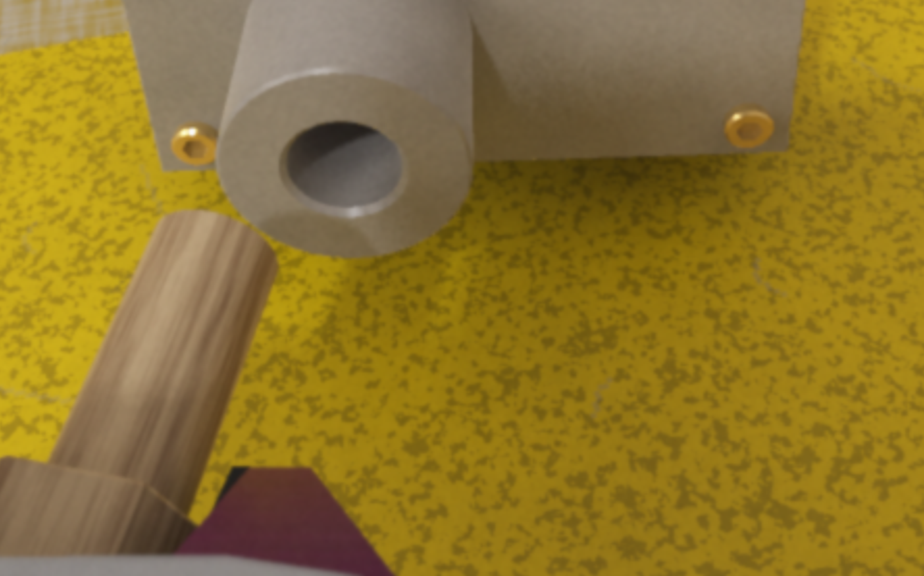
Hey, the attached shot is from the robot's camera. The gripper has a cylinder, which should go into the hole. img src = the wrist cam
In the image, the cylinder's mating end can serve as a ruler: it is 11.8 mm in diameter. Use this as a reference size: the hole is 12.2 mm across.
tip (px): (215, 251)
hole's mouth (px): (344, 170)
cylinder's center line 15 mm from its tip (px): (154, 401)
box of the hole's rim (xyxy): [285, 126, 402, 212]
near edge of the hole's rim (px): (352, 126)
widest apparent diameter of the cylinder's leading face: 130 px
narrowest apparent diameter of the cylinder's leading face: 71 px
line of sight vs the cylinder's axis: 58°
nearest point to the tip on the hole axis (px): (329, 294)
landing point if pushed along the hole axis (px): (242, 128)

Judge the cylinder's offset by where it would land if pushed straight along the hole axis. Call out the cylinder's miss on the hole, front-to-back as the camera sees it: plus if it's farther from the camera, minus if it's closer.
-4 mm

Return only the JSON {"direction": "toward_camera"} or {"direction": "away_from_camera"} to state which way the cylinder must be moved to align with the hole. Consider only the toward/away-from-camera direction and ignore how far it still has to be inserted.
{"direction": "away_from_camera"}

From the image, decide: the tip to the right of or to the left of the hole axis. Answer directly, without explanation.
left

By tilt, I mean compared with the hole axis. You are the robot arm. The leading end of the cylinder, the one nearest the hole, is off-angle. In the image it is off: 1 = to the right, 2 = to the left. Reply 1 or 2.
1

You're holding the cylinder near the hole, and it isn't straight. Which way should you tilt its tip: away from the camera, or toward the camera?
away

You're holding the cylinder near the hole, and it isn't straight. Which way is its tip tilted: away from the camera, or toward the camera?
toward
